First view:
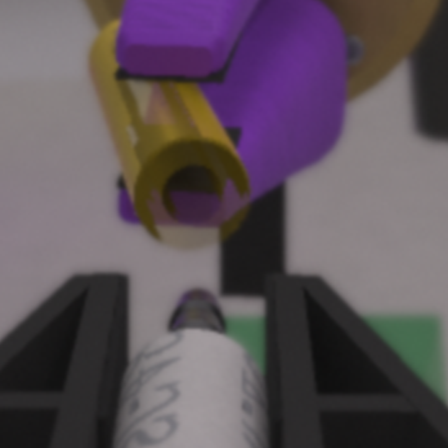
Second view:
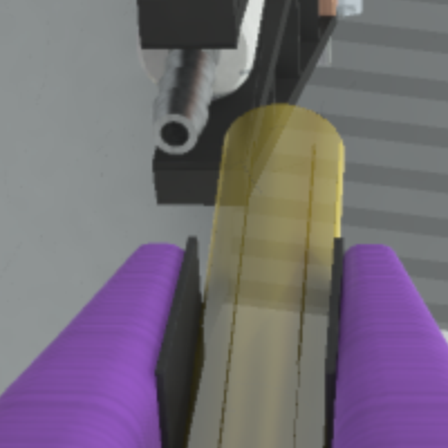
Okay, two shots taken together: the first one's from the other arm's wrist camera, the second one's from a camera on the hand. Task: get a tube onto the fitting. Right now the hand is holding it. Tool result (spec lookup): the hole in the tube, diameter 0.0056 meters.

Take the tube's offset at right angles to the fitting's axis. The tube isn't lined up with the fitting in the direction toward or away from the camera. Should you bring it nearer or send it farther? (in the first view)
Farther

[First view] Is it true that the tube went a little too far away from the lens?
No

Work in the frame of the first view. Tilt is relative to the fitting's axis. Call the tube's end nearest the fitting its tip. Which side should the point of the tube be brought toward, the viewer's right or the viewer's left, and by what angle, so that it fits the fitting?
The viewer's left, 10.0°

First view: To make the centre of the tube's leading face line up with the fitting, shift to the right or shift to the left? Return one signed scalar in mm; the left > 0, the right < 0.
-1.1

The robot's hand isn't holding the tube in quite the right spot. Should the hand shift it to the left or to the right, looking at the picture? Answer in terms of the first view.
It should shift it to the right.

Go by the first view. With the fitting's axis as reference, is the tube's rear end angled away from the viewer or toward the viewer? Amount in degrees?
away, 1.0 degrees

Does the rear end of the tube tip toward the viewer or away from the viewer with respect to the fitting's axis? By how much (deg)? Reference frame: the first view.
away, 1.0 degrees
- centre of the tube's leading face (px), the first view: (192, 194)
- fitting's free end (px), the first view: (198, 309)
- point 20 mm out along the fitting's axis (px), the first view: (202, 228)
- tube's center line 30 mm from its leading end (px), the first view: (150, 103)
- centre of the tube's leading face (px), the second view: (284, 150)
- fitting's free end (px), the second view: (174, 134)
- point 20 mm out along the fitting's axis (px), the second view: (145, 256)
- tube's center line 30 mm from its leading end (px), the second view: (260, 404)
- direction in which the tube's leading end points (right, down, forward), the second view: [0.02, -0.72, 0.69]
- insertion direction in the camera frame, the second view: [0.02, -0.59, 0.80]
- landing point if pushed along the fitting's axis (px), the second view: (285, 139)
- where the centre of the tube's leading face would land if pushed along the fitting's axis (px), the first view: (192, 202)
